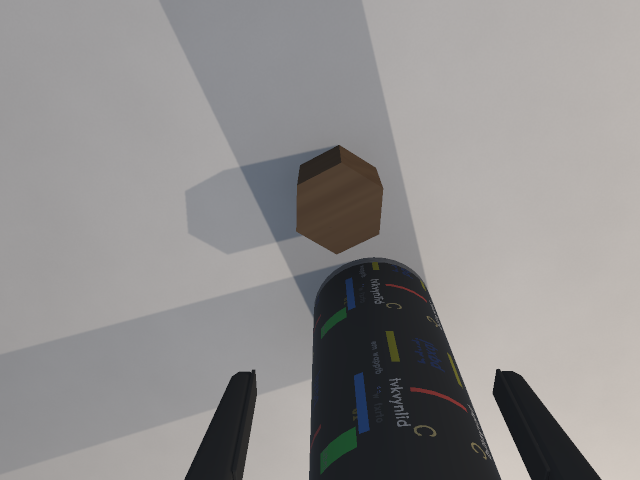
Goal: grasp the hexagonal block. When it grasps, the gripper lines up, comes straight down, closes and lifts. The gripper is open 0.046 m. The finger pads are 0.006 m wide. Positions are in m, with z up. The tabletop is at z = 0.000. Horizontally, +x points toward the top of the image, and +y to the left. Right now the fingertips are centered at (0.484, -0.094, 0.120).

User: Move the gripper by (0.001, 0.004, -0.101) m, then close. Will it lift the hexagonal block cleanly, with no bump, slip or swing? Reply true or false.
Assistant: true
